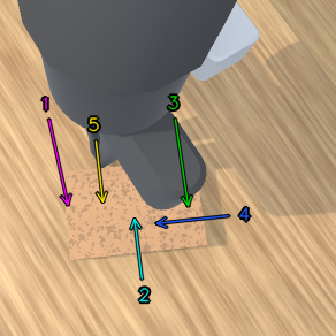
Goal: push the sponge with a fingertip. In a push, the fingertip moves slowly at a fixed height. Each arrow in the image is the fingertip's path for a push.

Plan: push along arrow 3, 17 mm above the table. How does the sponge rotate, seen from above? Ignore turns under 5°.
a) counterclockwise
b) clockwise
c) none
b

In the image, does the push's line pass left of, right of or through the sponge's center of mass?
Right of it

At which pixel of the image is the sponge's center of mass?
[131, 210]

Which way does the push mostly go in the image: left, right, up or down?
down
